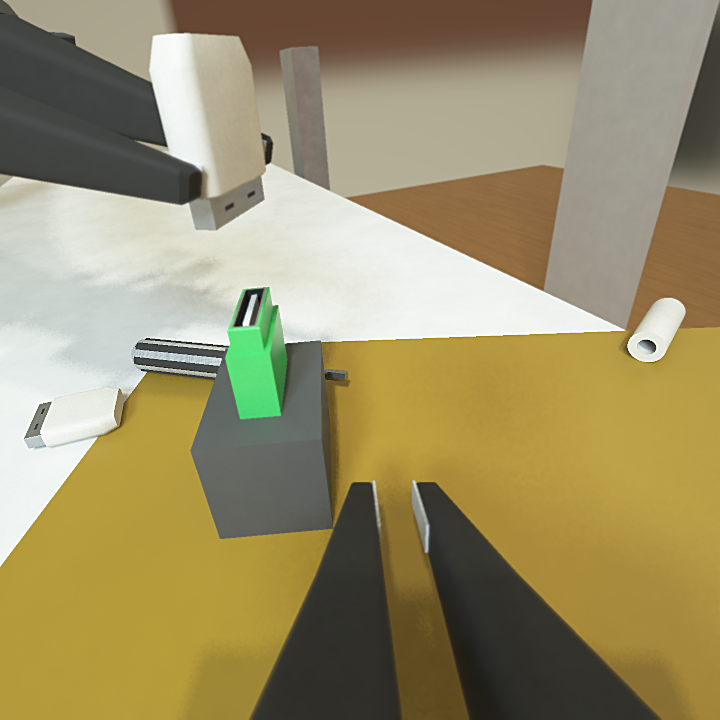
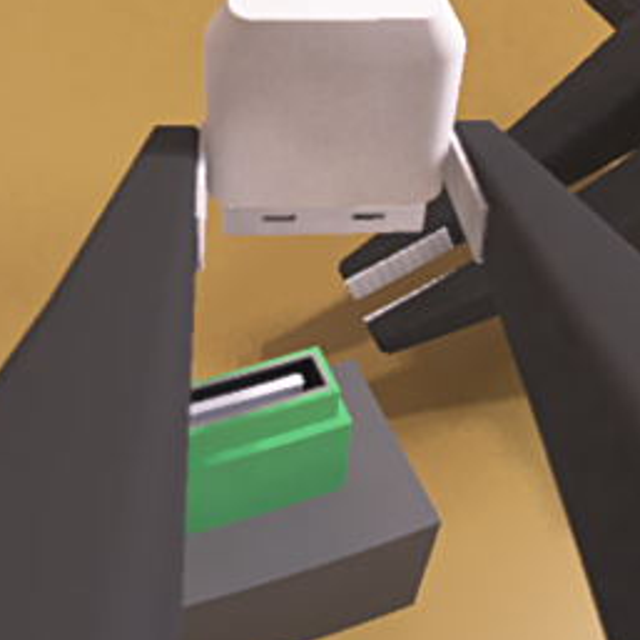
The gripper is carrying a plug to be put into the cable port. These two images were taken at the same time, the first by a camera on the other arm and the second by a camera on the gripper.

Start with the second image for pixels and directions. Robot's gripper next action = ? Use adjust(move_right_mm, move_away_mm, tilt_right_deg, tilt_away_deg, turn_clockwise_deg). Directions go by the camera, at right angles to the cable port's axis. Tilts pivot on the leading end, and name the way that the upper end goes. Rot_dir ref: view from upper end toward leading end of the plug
adjust(-13.0, -9.0, -1, -1, -18)
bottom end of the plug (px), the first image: (233, 213)
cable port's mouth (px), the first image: (249, 306)
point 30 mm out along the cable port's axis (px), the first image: (232, 218)
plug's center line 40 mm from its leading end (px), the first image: (199, 37)
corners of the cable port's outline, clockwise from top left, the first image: (245, 290), (264, 288), (254, 325), (233, 327)
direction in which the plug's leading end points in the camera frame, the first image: [0.05, 0.84, 0.55]
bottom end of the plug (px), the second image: (321, 219)
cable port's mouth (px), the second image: (234, 395)
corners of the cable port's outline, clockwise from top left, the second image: (141, 402), (311, 355), (326, 385), (152, 435)
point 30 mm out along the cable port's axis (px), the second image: (232, 286)
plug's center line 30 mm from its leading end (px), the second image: (333, 62)
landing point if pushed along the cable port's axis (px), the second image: (312, 353)
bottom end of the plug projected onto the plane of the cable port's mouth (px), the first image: (255, 325)

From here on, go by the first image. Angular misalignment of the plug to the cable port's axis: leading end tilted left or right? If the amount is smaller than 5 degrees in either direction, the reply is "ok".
ok
